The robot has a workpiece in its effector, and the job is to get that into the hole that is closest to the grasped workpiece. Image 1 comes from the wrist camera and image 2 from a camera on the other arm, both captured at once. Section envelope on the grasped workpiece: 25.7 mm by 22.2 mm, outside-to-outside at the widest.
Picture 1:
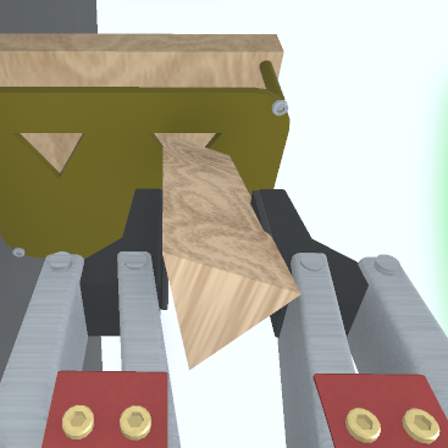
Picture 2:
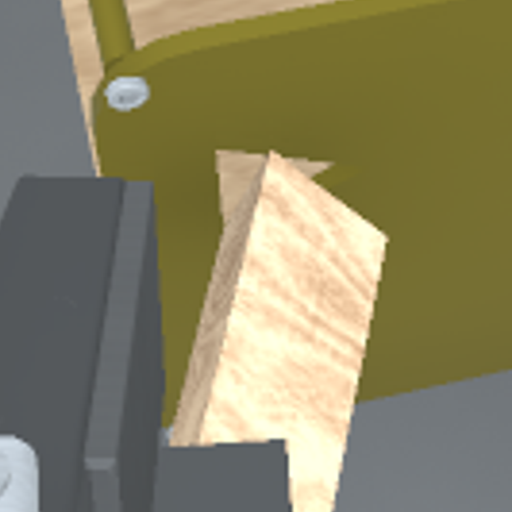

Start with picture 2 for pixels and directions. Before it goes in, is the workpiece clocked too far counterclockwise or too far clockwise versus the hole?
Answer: clockwise

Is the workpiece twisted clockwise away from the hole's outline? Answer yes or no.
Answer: Yes

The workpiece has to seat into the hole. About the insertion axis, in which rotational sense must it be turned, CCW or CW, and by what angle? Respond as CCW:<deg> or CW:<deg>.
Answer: CCW:18

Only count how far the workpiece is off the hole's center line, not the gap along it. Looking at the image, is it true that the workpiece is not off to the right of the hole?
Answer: No

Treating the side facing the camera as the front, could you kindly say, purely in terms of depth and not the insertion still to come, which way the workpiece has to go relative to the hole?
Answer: Toward the back

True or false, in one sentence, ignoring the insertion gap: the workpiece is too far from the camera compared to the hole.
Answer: False, it is not too far from the camera.

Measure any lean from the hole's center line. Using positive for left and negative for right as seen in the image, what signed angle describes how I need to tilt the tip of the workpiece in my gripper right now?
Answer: 24°
